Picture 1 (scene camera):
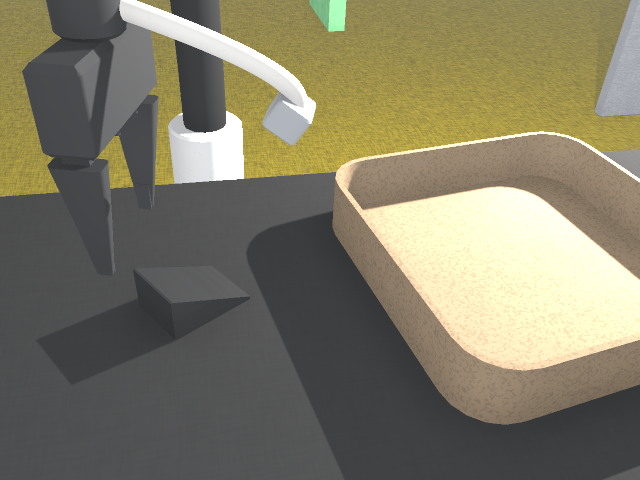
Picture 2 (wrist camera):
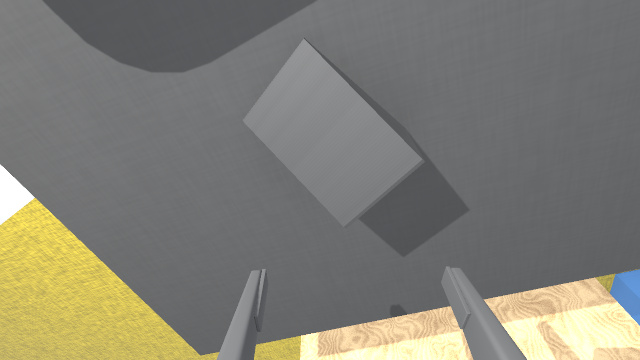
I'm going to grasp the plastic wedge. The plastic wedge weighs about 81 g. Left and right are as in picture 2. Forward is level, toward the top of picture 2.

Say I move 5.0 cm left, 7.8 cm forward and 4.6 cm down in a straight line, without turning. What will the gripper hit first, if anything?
Nothing
